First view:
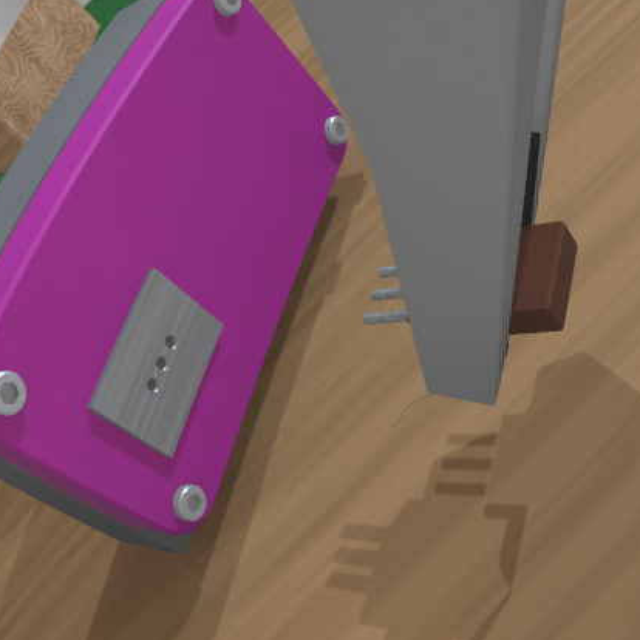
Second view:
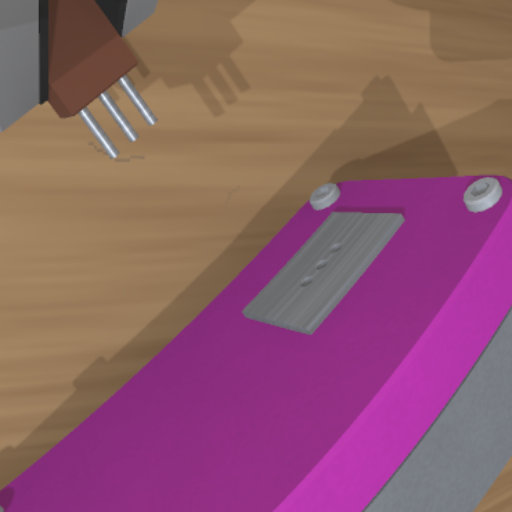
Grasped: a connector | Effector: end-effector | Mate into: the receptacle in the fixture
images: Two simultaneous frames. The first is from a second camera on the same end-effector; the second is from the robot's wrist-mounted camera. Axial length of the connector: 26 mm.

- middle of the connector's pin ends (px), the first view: (374, 295)
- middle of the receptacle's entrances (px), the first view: (162, 363)
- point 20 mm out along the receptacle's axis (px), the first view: (260, 357)
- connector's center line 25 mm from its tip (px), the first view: (559, 275)
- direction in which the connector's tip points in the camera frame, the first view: [-0.86, 0.08, 0.50]
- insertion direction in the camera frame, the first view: [-0.86, 0.08, 0.50]
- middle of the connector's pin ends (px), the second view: (134, 139)
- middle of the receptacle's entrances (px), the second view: (321, 264)
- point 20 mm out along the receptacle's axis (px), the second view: (251, 156)
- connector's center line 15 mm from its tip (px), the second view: (66, 45)
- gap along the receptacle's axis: 31.5 mm
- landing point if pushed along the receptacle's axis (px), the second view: (257, 312)
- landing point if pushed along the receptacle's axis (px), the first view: (206, 314)
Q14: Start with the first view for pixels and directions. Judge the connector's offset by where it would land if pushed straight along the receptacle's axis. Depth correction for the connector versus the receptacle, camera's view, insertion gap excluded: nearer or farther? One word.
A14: nearer
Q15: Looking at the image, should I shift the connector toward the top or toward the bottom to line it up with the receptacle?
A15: Shift it toward the bottom of the image.
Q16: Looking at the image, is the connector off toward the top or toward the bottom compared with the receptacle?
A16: It's off toward the top of the image.
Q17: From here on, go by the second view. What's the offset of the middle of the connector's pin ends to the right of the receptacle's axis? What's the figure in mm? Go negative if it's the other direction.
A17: -11.3
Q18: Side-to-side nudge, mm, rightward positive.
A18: 11.3 mm
